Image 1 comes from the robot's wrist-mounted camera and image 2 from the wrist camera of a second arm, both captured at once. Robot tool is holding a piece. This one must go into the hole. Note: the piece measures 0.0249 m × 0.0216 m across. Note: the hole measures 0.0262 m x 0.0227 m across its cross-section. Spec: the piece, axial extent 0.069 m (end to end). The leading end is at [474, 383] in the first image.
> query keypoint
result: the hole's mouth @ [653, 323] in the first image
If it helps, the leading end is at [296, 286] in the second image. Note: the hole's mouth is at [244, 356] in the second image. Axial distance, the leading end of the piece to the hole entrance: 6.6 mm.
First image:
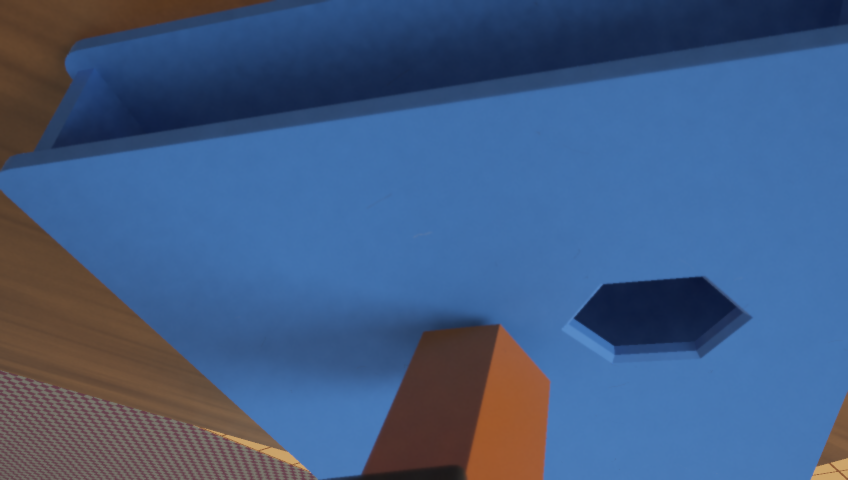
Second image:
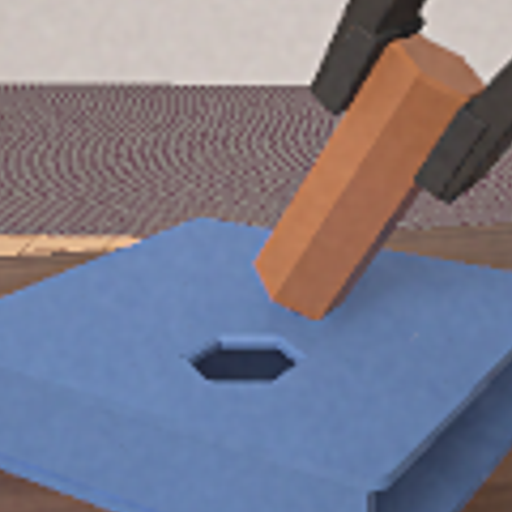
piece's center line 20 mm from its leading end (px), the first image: [455, 458]
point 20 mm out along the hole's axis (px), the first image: [669, 449]
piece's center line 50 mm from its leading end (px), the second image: [397, 133]
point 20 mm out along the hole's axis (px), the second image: [242, 273]
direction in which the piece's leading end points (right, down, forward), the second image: [-0.45, 0.72, 0.52]
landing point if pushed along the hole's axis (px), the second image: [296, 311]
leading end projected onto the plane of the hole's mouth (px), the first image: [476, 347]
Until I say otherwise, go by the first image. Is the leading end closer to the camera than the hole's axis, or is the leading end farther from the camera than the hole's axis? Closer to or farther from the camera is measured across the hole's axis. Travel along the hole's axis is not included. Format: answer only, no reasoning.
farther
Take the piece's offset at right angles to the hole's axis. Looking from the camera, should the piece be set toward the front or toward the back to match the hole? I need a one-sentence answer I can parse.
It should be set toward the front.
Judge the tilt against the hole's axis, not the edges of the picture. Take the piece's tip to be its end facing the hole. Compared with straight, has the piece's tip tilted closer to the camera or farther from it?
Farther from the camera.
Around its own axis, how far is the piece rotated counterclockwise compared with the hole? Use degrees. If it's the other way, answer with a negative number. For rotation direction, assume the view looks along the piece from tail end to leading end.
+1
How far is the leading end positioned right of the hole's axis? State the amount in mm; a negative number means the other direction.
-28.5
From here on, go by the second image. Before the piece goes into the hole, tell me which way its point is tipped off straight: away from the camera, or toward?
Away
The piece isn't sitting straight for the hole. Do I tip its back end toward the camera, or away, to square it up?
Away
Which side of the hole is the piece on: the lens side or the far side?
the far side
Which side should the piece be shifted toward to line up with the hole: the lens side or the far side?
the lens side
